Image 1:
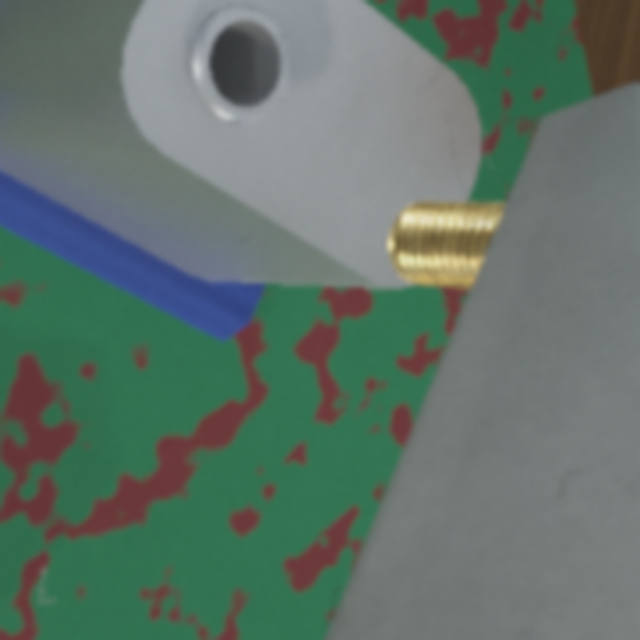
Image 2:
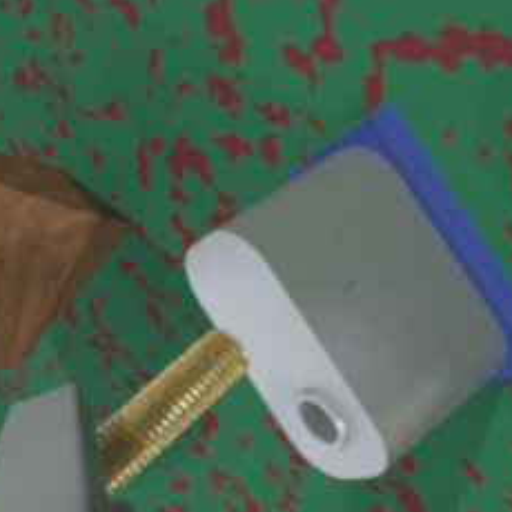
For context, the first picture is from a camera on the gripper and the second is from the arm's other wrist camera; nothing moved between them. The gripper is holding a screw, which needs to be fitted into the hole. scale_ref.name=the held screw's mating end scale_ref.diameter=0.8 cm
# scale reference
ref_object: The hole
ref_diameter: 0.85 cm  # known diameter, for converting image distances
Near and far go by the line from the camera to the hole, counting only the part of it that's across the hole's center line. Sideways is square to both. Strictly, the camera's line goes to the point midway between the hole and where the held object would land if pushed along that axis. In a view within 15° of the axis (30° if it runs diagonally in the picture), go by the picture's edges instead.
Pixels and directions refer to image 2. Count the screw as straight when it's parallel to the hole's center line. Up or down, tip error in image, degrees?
Up 5°
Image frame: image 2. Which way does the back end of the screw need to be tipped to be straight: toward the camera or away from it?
The back end needs to be tipped away from the camera.
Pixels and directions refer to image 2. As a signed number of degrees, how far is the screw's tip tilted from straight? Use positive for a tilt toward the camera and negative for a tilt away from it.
-3°
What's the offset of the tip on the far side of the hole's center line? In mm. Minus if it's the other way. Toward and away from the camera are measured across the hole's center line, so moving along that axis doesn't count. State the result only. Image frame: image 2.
-13.0
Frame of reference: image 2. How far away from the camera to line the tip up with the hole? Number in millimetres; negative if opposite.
13.0
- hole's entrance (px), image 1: [246, 63]
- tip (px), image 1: [418, 241]
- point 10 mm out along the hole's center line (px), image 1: [315, 57]
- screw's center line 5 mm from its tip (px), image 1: [452, 243]
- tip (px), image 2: [229, 349]
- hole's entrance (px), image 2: [317, 422]
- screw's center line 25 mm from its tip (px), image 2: [110, 456]
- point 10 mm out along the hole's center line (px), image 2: [274, 457]
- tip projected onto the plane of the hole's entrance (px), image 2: [282, 311]
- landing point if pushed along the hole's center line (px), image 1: [341, 240]
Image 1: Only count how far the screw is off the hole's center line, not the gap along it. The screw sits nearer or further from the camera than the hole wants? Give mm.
Further, 11.9 mm.
